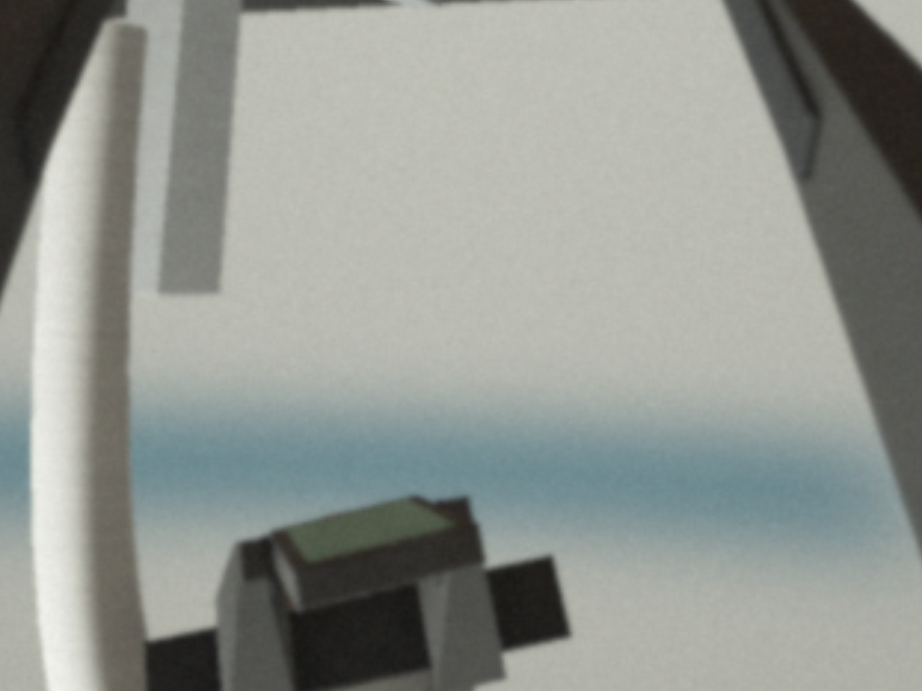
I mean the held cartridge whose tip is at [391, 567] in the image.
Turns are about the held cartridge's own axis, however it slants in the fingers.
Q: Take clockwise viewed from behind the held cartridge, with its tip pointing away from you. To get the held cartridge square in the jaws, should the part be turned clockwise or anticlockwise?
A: Anticlockwise
